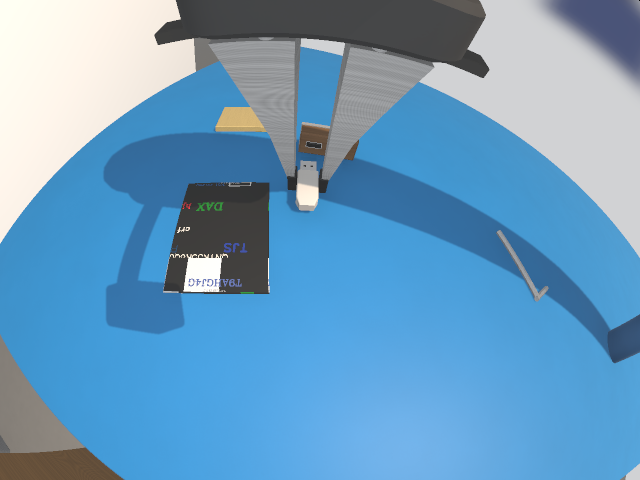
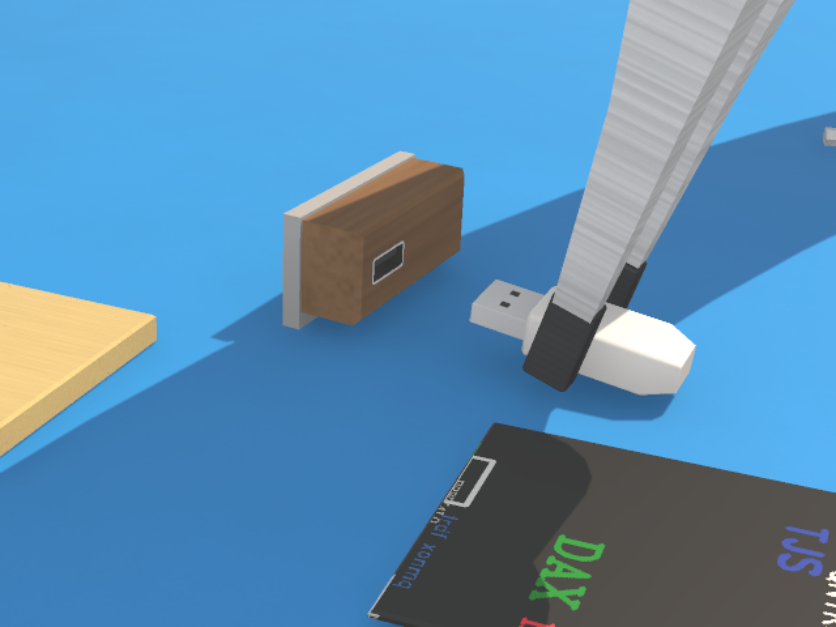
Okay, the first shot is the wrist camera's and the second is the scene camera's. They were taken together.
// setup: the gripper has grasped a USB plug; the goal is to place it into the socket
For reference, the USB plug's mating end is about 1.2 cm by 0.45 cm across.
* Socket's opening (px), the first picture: [313, 145]
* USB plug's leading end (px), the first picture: [308, 162]
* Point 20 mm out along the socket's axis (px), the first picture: [312, 159]
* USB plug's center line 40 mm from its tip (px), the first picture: [306, 204]
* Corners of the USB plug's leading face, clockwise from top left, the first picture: [300, 160], [316, 161], [315, 165], [300, 164]
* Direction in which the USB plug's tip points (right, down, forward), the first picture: [0.01, -0.90, 0.44]
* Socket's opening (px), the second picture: [388, 262]
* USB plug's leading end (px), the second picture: [482, 299]
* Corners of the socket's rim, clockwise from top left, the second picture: [374, 261], [402, 242], [401, 263], [373, 283]
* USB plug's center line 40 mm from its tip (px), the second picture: [672, 364]
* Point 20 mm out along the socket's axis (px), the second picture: [475, 283]
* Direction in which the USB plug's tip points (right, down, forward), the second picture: [-0.90, -0.31, 0.32]
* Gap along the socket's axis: 23.2 mm
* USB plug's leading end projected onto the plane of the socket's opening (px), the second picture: [381, 274]
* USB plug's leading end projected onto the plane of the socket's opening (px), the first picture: [310, 146]
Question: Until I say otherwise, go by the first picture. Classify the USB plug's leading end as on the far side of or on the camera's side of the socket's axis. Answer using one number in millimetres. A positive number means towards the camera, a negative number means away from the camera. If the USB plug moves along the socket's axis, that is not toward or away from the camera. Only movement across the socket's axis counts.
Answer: -1.5
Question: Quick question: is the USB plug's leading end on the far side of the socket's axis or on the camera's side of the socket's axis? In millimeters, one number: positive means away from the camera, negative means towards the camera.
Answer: 1.5
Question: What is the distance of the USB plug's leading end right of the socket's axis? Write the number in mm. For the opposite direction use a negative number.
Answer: -3.0
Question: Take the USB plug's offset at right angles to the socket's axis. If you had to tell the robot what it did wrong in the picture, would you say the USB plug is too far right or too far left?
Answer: I'd say it's too far left.
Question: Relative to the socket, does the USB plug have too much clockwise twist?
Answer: No.
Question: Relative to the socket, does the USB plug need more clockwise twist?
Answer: Yes.
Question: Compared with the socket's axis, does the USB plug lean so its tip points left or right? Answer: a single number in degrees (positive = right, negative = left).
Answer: -2.4
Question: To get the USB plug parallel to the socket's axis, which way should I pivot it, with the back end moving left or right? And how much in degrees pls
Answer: Left, 2.4°
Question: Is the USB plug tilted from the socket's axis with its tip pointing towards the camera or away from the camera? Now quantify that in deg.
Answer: Towards, 6.7°
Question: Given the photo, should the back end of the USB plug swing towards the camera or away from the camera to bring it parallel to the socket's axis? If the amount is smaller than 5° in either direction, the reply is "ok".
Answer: Towards
